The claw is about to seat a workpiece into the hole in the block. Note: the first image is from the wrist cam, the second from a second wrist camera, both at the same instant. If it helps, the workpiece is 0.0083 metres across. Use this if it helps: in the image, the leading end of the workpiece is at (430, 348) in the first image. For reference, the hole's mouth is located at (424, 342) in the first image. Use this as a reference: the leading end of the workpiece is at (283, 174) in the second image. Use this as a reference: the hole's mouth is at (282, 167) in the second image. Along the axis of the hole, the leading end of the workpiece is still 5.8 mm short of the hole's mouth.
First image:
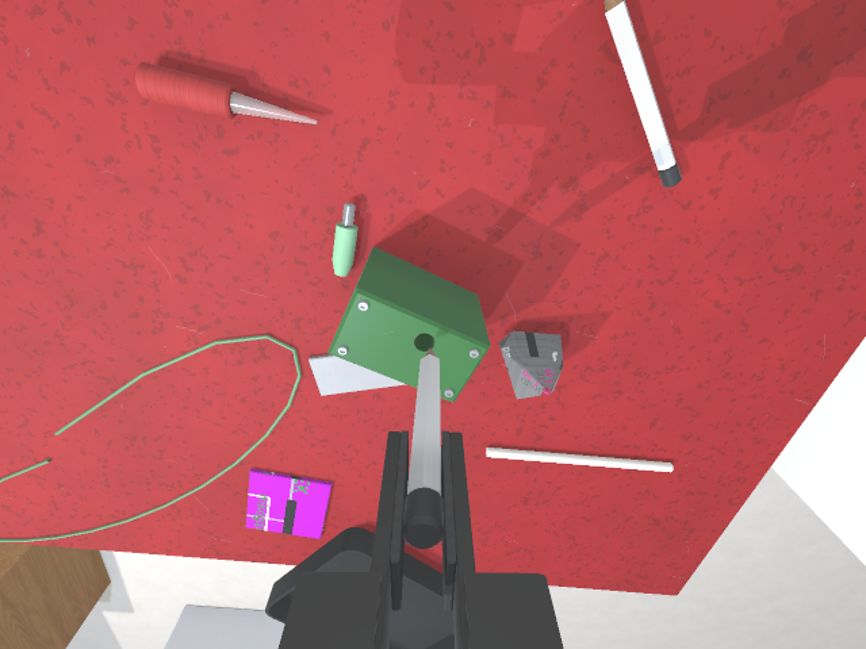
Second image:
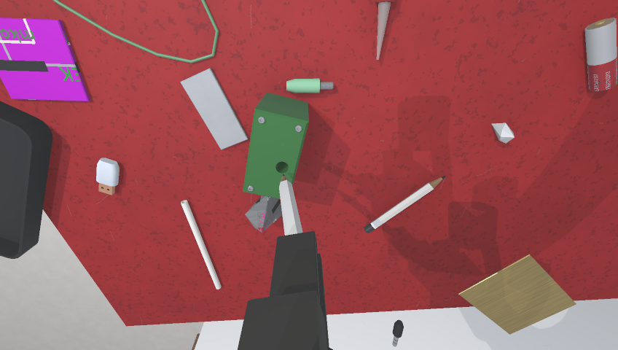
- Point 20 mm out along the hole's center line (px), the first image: (423, 368)
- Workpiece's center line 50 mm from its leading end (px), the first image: (428, 410)
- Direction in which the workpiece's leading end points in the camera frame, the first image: [0.01, -0.32, 0.95]
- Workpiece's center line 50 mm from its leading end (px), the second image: (291, 218)
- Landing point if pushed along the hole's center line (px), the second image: (284, 170)
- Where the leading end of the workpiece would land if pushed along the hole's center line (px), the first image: (430, 341)

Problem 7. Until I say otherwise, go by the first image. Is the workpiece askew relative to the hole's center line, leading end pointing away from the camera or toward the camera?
Away

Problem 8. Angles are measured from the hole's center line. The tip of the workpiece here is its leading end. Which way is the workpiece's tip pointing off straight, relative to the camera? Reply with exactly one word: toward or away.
away

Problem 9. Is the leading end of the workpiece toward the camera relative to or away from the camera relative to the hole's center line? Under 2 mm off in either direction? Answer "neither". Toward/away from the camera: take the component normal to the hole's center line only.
neither

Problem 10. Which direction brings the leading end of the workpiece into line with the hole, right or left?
Left

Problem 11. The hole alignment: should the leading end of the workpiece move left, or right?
Left

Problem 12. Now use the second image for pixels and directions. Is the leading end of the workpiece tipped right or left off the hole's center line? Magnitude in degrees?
Left, 8°

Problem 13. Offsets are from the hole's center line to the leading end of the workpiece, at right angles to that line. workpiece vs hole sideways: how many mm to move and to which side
2 mm, left

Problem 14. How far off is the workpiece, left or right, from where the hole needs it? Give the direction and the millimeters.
2 mm right
